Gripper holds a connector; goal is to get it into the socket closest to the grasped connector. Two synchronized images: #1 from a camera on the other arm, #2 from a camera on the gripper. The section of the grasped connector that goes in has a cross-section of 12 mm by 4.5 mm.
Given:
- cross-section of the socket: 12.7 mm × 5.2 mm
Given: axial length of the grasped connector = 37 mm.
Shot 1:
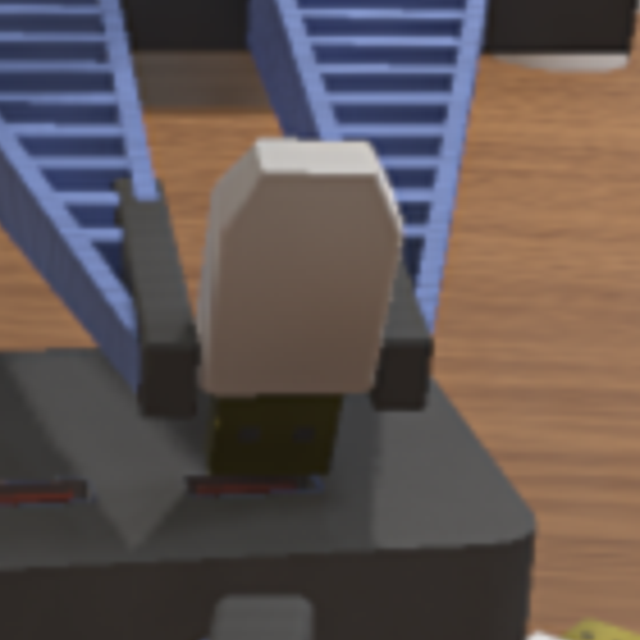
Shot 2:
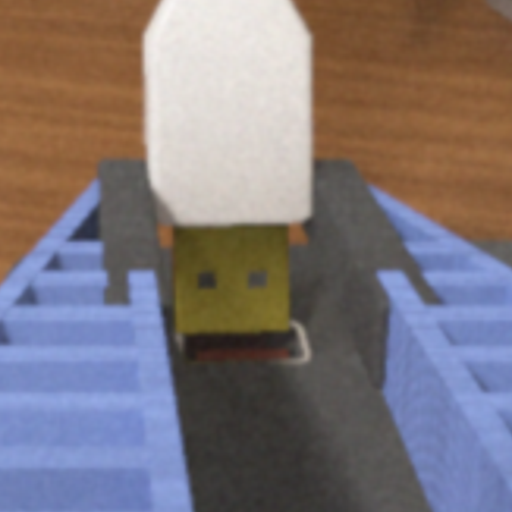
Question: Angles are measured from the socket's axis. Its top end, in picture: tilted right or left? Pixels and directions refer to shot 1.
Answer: right
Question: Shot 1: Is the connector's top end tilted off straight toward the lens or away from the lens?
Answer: Toward the lens, 21 degrees.
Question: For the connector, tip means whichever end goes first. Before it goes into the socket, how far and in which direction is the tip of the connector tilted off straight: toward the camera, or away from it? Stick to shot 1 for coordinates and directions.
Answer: 21° away from the camera
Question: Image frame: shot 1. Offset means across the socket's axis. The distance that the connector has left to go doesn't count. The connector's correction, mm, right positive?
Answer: -1.4 mm
